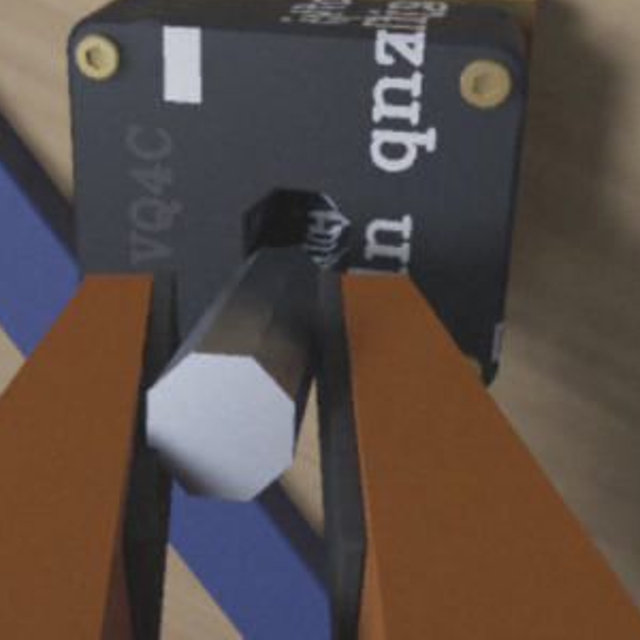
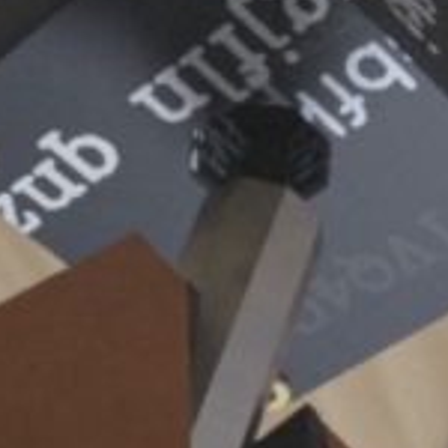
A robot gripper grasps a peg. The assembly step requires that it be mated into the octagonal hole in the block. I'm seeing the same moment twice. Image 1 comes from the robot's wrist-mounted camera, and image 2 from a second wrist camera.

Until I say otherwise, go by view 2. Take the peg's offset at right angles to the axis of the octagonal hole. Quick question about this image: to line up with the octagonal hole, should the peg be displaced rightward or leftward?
It should be displaced leftward.
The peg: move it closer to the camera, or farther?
Farther
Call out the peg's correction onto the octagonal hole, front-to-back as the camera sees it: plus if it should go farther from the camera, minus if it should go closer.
+1.6 mm
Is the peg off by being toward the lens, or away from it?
Toward the lens, 1.6 mm.
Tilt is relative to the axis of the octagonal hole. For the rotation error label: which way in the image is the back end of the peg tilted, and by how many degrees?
Left, 12°
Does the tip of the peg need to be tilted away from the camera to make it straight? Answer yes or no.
yes
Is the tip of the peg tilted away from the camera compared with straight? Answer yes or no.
no
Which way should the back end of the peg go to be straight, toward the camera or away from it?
Toward the camera, by 9°.
